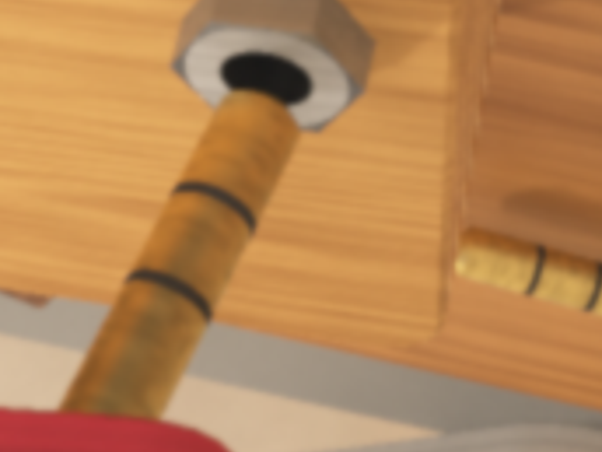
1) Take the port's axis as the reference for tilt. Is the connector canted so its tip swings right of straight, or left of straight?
Right
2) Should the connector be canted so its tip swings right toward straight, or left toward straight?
Left
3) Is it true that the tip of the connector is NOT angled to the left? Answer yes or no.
yes
